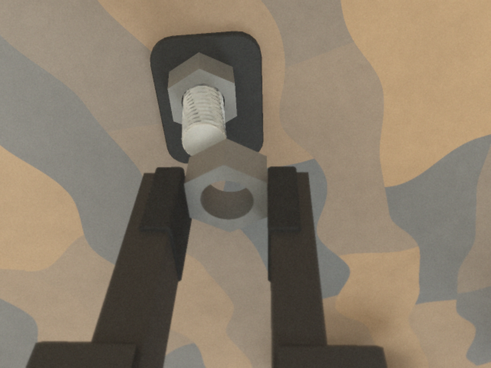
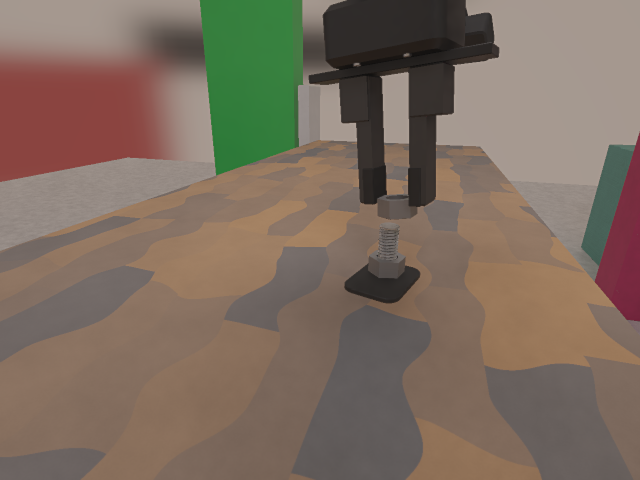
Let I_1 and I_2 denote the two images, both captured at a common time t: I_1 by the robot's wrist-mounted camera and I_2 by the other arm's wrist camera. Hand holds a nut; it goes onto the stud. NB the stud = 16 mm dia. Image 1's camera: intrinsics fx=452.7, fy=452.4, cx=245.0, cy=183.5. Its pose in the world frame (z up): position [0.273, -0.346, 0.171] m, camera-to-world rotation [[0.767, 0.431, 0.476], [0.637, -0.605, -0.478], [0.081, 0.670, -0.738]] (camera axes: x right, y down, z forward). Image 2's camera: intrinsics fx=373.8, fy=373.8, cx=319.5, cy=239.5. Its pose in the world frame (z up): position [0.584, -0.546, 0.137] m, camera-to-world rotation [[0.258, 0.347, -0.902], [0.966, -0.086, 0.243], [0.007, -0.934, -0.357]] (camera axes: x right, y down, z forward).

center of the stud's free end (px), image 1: [204, 142]
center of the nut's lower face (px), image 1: [229, 173]
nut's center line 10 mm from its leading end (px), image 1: [227, 193]
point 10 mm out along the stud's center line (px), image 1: [204, 160]
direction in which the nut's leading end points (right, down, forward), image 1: [0.03, -0.66, 0.75]
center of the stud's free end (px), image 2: [389, 225]
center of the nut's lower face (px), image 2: [397, 215]
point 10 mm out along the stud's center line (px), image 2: [390, 213]
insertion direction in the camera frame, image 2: [-0.01, 0.93, 0.36]
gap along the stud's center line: 11 mm
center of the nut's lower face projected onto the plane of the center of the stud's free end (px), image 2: [396, 229]
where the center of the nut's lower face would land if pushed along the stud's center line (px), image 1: [227, 153]
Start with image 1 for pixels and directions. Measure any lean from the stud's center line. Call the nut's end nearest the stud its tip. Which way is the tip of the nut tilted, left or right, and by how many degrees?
Right, 7 degrees
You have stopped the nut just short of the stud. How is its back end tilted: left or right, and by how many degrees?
Left, 7°
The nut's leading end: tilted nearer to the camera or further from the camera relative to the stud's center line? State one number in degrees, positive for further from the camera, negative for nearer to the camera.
1
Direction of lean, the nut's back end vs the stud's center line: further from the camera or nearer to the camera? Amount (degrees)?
1° nearer
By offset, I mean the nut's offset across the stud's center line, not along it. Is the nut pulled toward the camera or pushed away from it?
pushed
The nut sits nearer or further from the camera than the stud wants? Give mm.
Further, 5 mm.
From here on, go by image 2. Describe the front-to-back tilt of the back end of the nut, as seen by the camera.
Leaning away from the camera
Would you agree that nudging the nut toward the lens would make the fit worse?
Yes
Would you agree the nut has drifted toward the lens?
Yes
